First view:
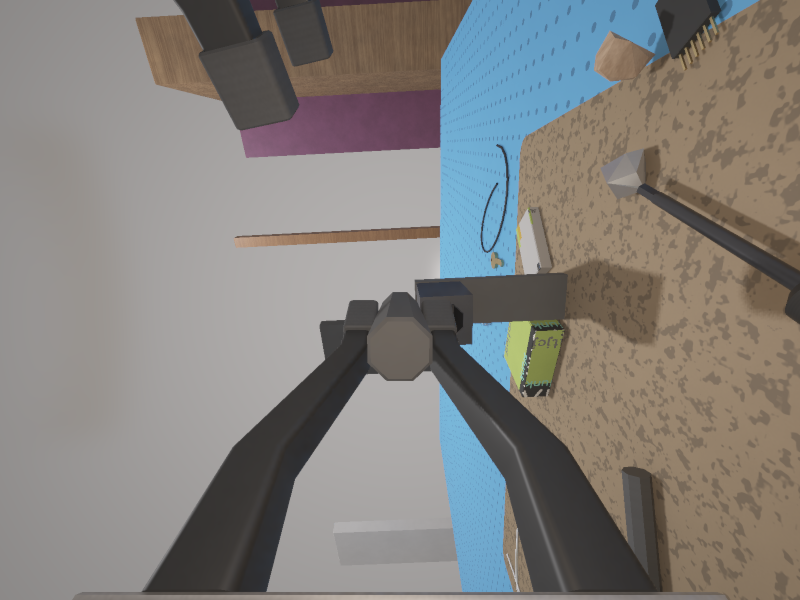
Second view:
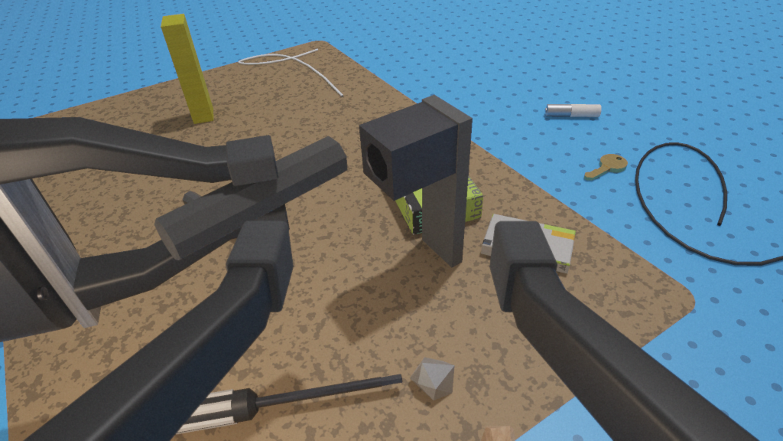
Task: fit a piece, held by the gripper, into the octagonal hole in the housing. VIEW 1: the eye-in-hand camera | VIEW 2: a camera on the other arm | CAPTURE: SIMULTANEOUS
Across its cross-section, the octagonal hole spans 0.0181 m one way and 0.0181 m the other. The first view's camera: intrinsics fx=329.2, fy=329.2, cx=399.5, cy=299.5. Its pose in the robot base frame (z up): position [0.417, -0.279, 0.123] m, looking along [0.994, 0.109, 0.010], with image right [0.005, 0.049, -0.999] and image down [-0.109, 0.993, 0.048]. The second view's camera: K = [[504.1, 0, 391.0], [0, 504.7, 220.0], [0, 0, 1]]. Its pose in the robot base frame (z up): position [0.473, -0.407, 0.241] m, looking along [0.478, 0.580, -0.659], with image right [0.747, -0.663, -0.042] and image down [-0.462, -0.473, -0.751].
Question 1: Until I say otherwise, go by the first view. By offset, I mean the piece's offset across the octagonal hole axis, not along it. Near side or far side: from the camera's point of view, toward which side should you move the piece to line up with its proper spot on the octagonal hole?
Far side
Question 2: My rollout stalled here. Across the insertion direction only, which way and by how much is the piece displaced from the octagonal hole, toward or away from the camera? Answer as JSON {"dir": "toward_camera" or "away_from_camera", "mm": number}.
{"dir": "toward_camera", "mm": 21.5}
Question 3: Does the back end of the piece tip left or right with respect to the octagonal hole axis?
Right
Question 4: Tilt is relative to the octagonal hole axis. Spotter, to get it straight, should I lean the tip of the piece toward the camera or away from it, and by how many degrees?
Toward the camera, 8°
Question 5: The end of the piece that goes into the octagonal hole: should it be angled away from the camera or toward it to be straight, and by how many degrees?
Toward the camera, 8°
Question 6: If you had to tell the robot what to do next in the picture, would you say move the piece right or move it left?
I'd say move it right.
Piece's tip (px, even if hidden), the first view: (400, 308)
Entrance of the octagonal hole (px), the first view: (446, 321)
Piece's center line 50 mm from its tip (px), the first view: (399, 330)
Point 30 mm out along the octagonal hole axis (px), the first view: (455, 341)
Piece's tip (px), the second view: (336, 154)
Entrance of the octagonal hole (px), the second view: (376, 163)
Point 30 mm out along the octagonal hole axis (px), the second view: (321, 185)
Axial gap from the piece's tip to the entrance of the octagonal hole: 27.9 mm
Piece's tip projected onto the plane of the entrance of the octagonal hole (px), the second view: (392, 132)
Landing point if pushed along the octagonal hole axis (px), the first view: (399, 294)
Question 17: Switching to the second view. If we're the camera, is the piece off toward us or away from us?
toward us
